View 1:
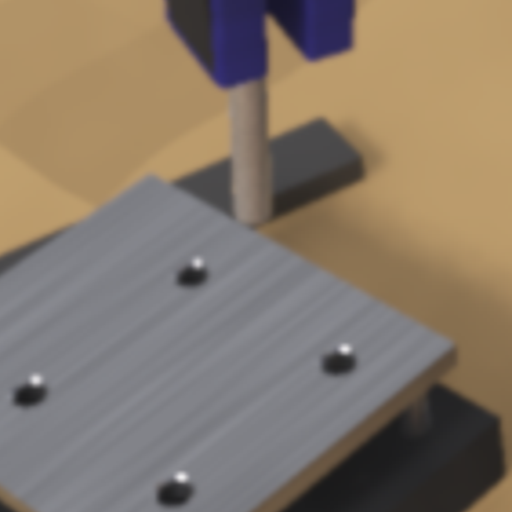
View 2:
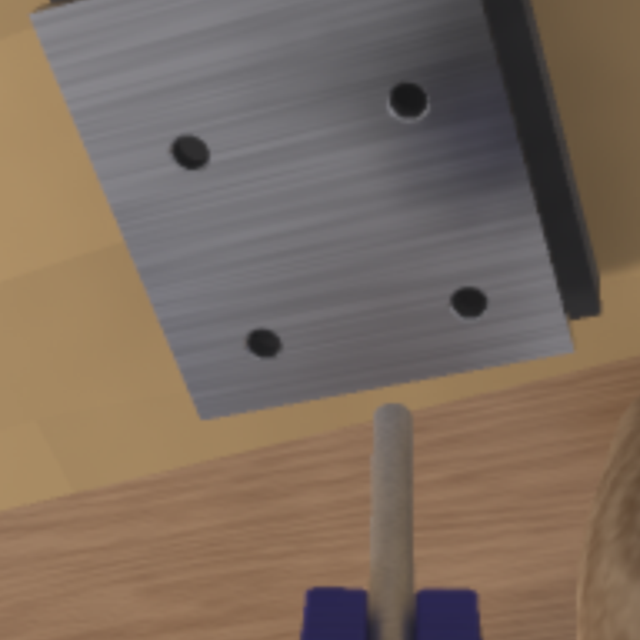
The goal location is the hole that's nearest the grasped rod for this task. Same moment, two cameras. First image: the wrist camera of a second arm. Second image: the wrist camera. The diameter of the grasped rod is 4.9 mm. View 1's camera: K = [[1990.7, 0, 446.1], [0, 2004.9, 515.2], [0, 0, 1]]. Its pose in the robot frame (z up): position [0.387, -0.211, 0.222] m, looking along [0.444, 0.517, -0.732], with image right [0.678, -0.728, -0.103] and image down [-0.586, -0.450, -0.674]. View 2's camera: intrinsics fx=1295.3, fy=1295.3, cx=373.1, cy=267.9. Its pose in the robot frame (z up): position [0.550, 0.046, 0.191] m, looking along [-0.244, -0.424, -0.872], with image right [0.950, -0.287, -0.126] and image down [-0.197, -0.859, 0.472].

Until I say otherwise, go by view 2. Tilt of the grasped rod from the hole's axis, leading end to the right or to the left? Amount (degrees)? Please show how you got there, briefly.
Leading end at [393, 417]
30 mm back along its center line: [391, 606]
If it were straight, that would be at [360, 582]
The difference has a component of 33.9 px to the right
At about 9.54 px/mm, that's 33.9 / 9.54 = 3.6 mm
Its back end leans asin(3.6 / 30) = 7° that way, so its leading end points to the left
Final answer: left, 7°
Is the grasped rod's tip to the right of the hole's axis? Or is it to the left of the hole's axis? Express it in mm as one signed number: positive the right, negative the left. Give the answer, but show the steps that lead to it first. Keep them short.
Leading end at [393, 417], hole at [469, 304]
Gap along the axis ≈ 30.5 mm
Pushed straight in, it lands at [416, 297]
Its miss has a component of 53.2 px to the left
Scale that way ≈ 6.91 px/mm
Offset = 53.2 / 6.91 = 7.7 mm
Final answer: -7.7
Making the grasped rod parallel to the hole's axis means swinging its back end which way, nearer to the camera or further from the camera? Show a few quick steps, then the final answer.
If it were straight, the grasped rod would be seen about 35° from end-on
It's seen about 41° from end-on
Its back end leans 41 - 35 = 6° further from the camera, so its leading end points nearer to the camera
Final answer: nearer
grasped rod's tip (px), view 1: [252, 212]
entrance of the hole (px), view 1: [338, 361]
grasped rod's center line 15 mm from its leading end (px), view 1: [249, 121]
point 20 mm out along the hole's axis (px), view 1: [318, 254]
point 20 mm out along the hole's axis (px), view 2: [460, 380]
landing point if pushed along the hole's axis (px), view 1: [289, 380]
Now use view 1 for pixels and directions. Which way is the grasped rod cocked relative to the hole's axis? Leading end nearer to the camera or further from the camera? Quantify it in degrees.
further, 4°
